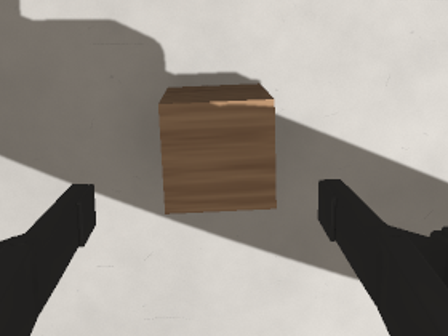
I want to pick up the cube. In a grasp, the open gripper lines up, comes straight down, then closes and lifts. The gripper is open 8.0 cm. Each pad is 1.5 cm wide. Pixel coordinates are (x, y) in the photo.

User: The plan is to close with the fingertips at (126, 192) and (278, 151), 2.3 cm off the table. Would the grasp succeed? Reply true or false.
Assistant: true
